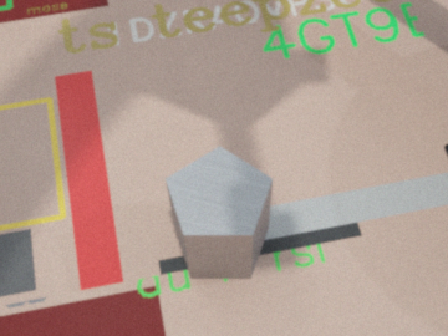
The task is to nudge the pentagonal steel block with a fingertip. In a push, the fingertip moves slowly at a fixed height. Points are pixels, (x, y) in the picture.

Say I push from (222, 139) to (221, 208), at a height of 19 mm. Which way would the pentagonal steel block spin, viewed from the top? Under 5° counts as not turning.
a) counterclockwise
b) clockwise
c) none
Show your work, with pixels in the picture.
In the picture, it goes mostly down.
The center of mass is at (220, 219).
The push's line passes through the center of mass.
Pushing down, through the center of mass, slides it with almost no turn.
Answer: c
